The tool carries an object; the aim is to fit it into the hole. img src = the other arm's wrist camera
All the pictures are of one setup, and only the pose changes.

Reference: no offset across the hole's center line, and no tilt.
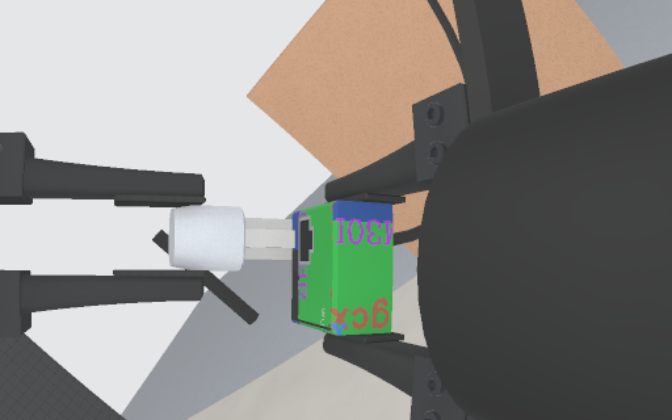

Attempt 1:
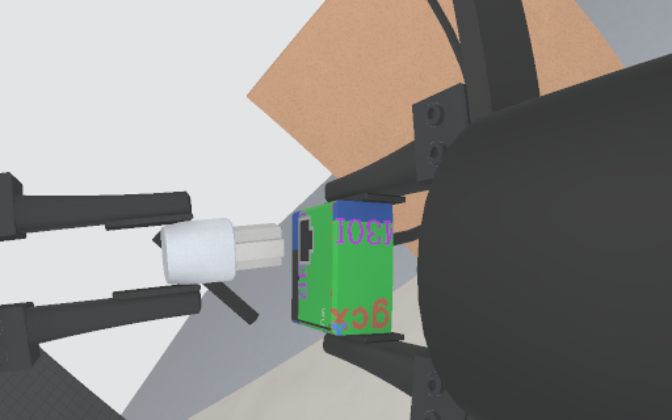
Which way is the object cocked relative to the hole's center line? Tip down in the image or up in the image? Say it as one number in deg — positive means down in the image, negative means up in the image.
-6.6

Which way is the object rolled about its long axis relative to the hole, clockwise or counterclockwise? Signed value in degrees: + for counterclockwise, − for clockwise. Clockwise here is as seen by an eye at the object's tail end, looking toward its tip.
-14.7

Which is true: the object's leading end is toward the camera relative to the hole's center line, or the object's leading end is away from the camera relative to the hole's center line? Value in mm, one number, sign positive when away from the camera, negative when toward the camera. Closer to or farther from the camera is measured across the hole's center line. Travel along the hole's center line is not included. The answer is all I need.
4.5

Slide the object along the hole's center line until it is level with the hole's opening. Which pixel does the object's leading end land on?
(298, 244)

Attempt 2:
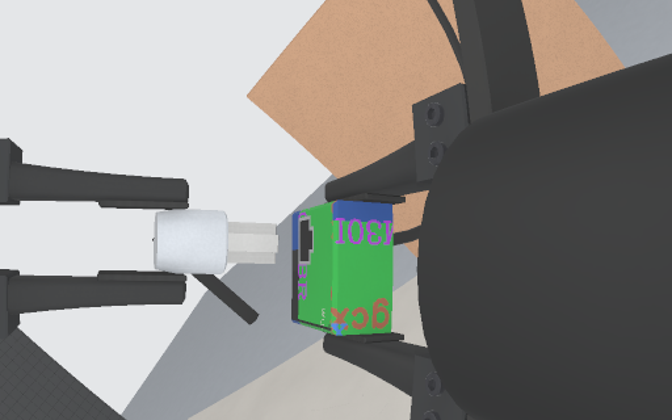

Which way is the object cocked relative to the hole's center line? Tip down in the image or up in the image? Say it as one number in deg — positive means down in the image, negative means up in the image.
0.4

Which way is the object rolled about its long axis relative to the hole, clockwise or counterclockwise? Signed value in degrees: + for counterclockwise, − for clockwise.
-1.8

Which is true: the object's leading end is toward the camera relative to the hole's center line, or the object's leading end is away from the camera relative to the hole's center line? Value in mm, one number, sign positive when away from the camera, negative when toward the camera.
2.2

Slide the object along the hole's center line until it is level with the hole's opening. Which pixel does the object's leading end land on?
(301, 244)

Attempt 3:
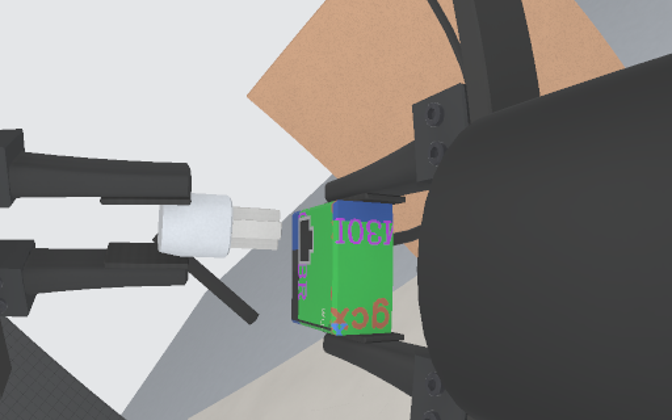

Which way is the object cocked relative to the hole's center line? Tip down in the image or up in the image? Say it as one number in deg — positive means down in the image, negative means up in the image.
1.3

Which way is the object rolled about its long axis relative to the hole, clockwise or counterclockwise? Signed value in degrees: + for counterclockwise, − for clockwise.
-9.5

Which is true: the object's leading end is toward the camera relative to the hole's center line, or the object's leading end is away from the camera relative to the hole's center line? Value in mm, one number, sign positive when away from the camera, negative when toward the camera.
3.8

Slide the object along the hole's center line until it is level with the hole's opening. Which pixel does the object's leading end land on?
(300, 230)

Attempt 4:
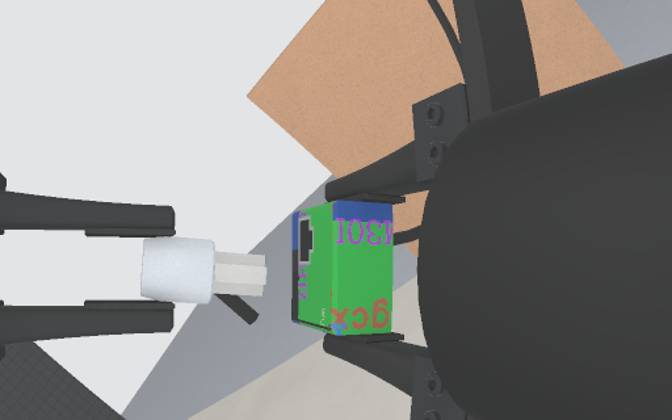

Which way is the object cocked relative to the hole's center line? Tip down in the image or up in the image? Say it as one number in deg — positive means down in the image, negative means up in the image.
3.5

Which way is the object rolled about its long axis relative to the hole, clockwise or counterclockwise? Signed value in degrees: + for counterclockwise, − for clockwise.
0.0

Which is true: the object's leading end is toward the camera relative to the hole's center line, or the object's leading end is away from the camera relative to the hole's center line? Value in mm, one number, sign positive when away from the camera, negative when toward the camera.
0.4

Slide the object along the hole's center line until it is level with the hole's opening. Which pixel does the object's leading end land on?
(303, 275)

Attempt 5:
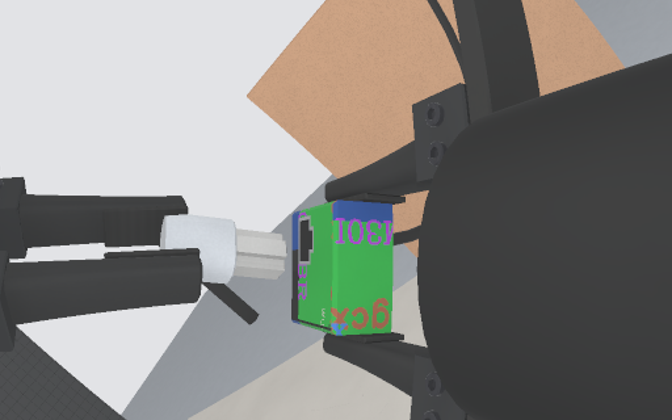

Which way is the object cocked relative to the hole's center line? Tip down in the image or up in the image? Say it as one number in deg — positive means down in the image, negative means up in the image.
4.9

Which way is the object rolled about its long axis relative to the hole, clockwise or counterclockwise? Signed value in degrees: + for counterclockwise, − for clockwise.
23.8

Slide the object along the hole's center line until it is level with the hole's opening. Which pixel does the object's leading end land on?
(304, 257)

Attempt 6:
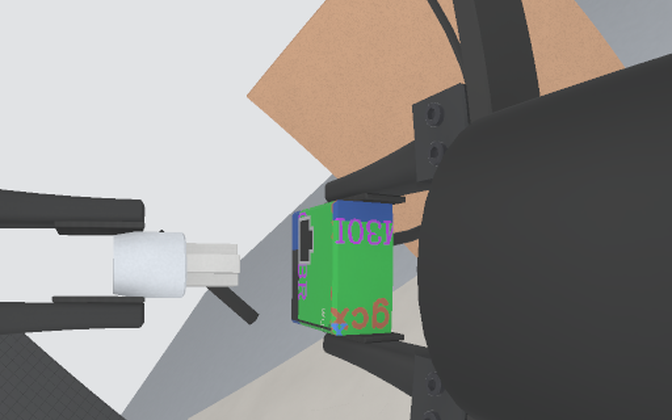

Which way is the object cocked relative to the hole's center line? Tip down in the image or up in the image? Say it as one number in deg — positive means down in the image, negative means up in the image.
0.0

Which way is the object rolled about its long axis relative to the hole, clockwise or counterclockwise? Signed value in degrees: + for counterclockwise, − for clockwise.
6.4

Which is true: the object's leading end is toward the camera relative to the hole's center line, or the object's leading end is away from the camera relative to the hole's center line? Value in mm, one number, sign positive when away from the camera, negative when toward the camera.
0.3

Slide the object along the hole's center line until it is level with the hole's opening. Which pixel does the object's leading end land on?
(303, 266)

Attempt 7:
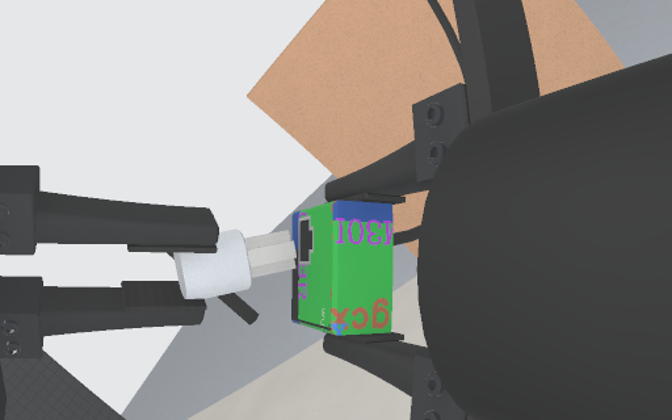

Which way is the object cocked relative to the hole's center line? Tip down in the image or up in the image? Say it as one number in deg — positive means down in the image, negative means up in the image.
-12.1

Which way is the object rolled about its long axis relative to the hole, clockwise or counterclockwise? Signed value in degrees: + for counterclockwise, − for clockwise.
-1.5

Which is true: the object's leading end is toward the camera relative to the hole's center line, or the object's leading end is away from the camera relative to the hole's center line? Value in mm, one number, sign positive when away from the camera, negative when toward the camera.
5.9

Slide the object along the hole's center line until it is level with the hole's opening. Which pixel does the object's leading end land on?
(297, 249)
